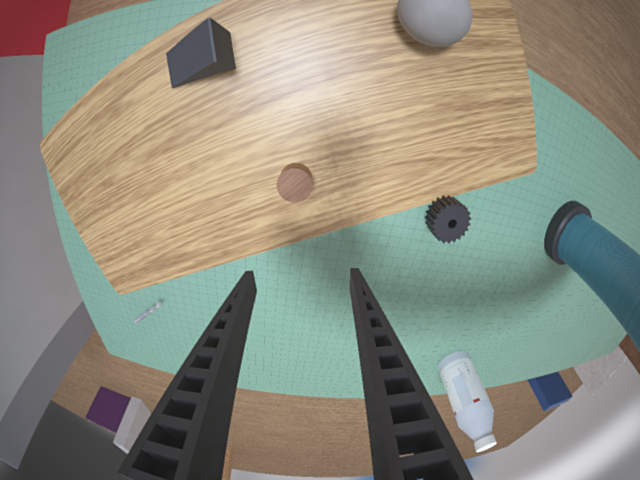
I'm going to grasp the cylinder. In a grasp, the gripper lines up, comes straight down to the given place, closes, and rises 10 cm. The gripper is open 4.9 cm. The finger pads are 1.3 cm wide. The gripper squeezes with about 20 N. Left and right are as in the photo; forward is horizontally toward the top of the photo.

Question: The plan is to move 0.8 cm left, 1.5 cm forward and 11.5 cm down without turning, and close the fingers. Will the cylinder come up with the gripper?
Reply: Yes.
